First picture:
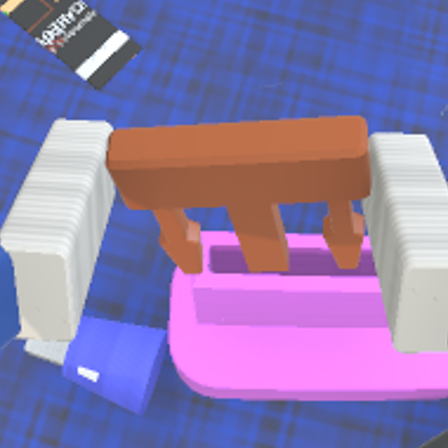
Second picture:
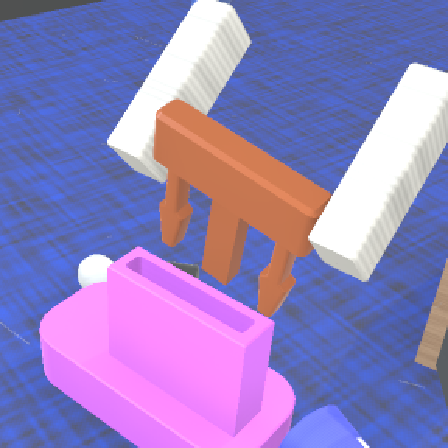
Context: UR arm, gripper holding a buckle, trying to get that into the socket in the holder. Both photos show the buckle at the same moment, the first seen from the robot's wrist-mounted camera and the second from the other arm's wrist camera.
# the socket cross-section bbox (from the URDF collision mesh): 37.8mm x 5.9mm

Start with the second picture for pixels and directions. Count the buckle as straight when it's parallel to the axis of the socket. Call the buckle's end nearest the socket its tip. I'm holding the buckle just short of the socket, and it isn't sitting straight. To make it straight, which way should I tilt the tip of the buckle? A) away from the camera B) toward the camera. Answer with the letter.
B

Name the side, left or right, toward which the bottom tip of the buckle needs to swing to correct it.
right

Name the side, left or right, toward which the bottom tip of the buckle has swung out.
left

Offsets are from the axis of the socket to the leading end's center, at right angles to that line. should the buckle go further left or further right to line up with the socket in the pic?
further left

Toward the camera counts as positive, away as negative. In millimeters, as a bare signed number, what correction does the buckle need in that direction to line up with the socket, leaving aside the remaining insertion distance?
-2

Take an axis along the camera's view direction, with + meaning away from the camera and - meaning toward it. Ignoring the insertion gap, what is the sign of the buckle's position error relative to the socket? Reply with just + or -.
-

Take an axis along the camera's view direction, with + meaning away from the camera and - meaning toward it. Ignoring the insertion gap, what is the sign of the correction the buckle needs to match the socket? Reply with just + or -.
+
